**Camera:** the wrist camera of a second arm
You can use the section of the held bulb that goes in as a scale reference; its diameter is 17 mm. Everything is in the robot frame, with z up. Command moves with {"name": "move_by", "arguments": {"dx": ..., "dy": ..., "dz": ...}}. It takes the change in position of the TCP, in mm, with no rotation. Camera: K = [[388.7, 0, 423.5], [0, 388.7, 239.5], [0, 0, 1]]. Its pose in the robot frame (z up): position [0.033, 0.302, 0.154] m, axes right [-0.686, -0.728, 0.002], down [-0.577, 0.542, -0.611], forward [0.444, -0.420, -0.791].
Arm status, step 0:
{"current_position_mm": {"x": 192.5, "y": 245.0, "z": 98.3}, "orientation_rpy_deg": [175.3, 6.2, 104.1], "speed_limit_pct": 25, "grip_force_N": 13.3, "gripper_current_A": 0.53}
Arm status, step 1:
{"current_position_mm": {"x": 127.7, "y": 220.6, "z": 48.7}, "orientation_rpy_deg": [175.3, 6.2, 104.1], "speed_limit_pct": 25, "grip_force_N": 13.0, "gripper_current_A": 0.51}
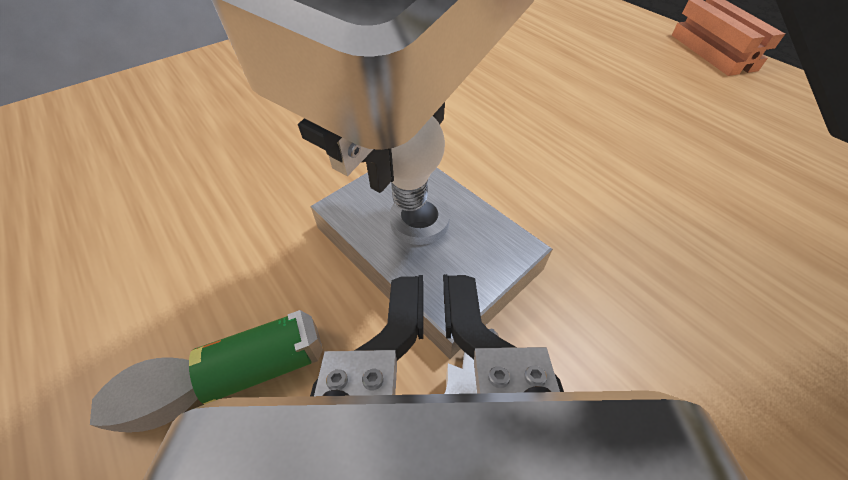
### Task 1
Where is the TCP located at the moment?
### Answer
{"x": 127.7, "y": 220.6, "z": 48.7}
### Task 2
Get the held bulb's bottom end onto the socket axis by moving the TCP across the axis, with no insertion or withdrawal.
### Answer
{"name": "move_by", "arguments": {"dx": -4.8, "dy": -1.8, "dz": 0.0}}
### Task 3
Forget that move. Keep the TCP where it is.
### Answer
{"name": "move_by", "arguments": {"dx": 0.0, "dy": 0.0, "dz": 0.0}}
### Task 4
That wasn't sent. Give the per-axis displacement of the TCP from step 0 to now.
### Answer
{"x": -64.8, "y": -24.4, "z": -49.6}
